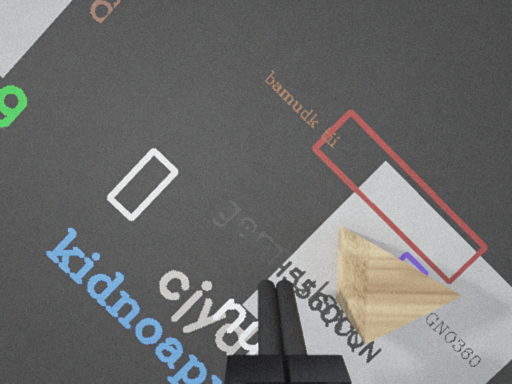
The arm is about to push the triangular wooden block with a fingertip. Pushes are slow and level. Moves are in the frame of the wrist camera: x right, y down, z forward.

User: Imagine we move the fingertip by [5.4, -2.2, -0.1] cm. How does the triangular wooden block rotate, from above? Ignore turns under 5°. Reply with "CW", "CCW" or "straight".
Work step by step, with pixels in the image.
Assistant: The push goes from [275, 286] to [375, 247].
In the image, it goes mostly right.
The center of mass is at [376, 276]. Projected to the push's height, it's at [381, 280].
The push's line passes above the center of mass.
Pushing right, above the center of mass, turns it clockwise.
Answer: CW
